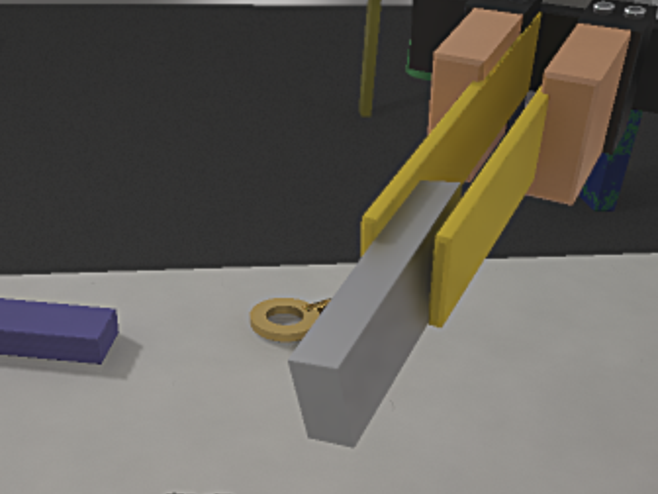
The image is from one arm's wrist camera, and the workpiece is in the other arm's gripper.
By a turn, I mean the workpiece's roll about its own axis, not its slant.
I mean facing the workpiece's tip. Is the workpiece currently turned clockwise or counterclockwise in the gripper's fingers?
Counterclockwise
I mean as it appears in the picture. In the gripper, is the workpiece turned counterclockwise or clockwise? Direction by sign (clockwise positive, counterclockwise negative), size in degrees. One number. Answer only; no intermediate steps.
-10
